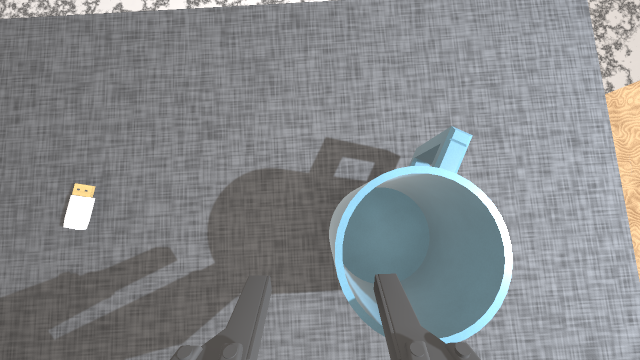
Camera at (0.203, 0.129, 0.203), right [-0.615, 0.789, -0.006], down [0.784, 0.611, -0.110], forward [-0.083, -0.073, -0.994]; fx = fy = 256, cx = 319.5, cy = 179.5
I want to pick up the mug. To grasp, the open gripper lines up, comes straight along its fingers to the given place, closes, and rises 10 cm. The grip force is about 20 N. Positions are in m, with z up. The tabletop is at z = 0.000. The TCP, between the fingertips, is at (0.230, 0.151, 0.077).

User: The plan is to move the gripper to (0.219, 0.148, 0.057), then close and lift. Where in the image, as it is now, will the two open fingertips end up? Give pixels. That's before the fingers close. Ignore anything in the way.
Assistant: (285, 252) and (373, 251)

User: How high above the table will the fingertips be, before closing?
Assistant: 0.057 m

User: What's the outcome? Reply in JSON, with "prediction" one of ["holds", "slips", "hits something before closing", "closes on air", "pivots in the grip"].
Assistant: {"prediction": "holds"}
